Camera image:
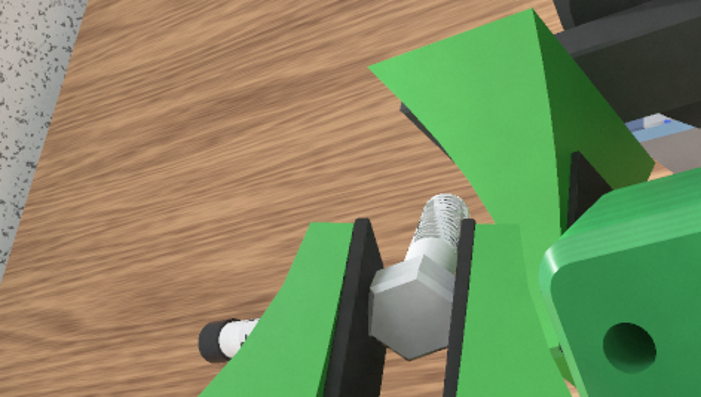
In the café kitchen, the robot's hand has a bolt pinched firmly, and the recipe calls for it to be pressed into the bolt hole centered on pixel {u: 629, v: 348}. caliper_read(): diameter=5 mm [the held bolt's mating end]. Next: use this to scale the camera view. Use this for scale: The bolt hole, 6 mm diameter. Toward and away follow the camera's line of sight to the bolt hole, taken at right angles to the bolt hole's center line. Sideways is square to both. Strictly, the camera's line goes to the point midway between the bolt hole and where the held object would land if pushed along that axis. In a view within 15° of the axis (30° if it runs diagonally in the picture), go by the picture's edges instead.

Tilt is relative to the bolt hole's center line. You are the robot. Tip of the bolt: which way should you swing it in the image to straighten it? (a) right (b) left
a
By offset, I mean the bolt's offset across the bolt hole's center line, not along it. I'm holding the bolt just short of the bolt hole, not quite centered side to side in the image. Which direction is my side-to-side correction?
Rightward.
